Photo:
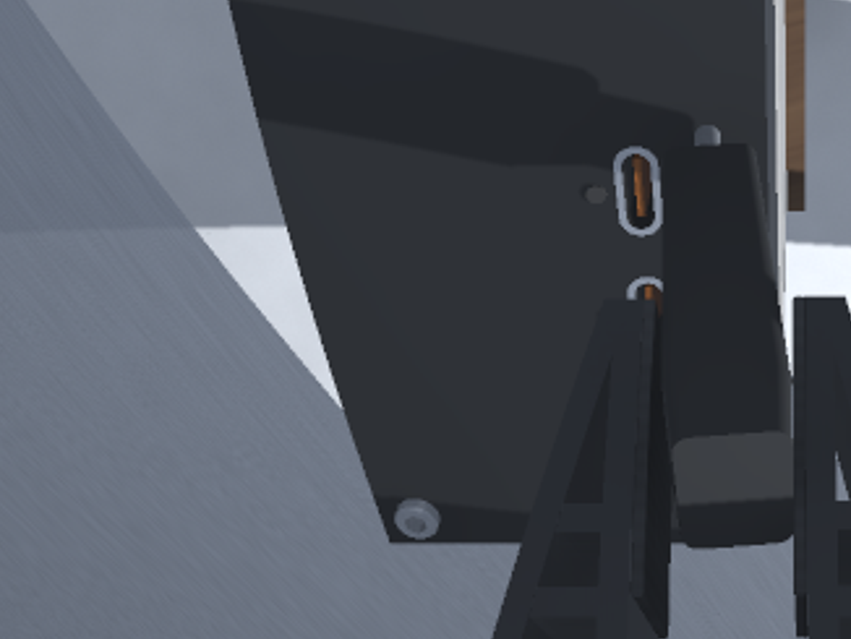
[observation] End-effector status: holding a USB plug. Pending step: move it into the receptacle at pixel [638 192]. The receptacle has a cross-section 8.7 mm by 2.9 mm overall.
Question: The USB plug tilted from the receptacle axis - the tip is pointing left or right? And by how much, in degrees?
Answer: left, 5°

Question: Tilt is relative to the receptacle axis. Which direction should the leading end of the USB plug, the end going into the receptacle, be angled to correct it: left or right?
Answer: right

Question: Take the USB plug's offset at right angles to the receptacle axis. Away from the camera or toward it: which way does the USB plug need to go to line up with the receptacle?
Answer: away

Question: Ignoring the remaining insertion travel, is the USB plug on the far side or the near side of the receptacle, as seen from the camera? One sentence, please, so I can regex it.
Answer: It is on the near side.

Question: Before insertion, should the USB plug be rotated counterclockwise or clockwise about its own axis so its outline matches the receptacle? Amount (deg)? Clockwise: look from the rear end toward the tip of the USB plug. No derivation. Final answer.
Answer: 0°

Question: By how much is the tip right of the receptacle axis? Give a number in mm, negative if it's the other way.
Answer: +6.3

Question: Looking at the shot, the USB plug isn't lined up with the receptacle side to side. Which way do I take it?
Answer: Left

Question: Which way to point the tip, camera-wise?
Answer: Toward the camera.

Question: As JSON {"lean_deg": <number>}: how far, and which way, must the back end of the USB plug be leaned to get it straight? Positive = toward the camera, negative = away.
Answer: {"lean_deg": -4}
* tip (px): (708, 162)
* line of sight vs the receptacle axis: 30°
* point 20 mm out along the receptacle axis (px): (612, 306)
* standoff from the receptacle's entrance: 1.5 mm
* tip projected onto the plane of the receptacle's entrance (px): (709, 155)
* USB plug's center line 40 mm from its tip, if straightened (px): (673, 436)
